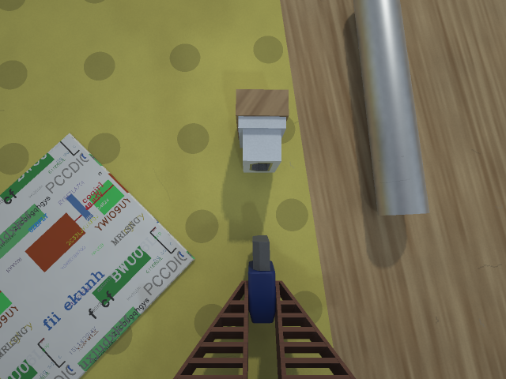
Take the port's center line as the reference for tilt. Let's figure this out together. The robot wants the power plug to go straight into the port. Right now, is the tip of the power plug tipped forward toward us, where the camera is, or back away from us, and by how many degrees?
Forward toward us, 6 degrees.
